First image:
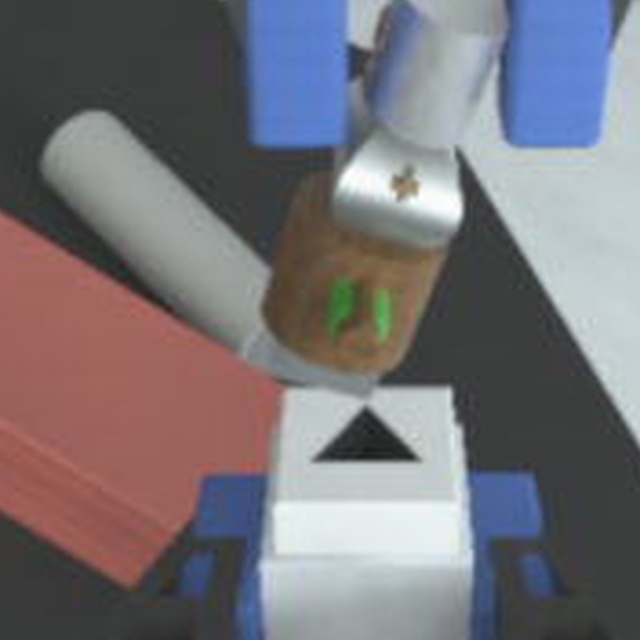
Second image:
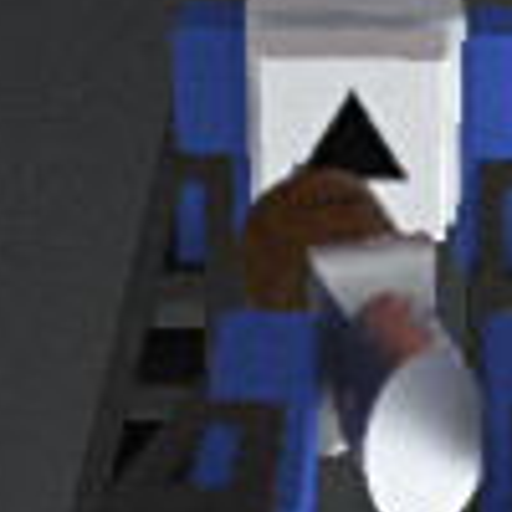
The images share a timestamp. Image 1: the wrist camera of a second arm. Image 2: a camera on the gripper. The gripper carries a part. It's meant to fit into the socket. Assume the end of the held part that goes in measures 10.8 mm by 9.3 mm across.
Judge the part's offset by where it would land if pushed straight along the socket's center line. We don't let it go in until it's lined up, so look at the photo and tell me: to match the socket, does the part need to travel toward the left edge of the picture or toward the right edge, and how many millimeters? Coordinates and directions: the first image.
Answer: Toward the right edge, 4.9 mm
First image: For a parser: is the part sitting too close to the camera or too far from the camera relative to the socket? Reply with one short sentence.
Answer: It is too close to the camera.
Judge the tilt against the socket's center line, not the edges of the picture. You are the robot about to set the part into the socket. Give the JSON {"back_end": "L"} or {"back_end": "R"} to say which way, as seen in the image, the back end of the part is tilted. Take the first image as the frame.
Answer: {"back_end": "R"}
